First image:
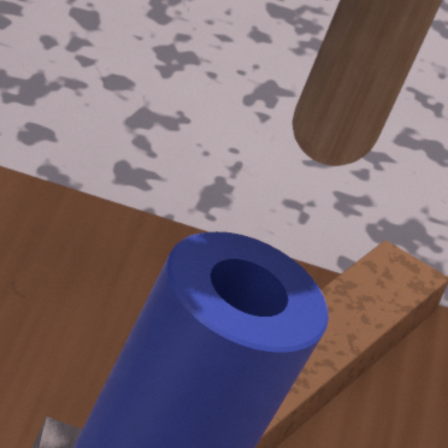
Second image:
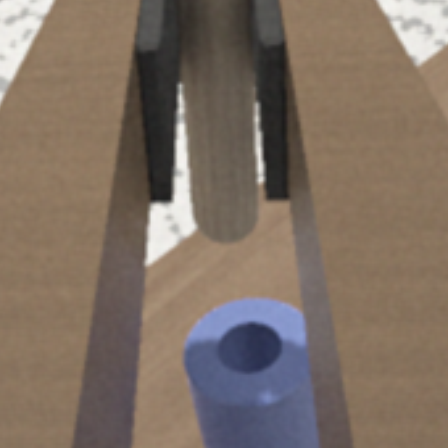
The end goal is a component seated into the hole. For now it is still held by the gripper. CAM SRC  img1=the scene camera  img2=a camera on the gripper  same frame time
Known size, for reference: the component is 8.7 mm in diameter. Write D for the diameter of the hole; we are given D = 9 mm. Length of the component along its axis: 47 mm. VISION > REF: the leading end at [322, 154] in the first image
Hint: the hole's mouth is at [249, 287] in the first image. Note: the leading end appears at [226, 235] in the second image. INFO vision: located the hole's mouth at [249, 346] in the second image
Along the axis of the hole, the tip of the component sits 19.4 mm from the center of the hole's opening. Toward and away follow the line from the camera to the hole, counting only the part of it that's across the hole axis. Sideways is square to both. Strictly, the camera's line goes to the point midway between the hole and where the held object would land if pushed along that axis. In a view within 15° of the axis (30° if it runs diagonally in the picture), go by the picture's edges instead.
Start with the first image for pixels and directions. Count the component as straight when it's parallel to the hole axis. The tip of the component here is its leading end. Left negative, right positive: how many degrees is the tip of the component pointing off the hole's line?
4.0°
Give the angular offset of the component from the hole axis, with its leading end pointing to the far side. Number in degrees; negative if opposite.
5.2
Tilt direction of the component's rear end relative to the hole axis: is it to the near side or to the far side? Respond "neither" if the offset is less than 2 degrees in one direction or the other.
Near side
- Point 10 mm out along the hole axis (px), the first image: [285, 220]
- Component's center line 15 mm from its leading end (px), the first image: [373, 39]
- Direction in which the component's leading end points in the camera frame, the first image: [-0.13, 0.70, 0.70]
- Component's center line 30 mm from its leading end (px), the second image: [214, 29]
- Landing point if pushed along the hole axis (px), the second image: [249, 346]
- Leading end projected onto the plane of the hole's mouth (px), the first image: [249, 287]
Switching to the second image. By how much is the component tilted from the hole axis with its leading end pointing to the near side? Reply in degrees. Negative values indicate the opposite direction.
-0.8
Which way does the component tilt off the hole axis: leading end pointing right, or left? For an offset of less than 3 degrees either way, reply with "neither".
Left
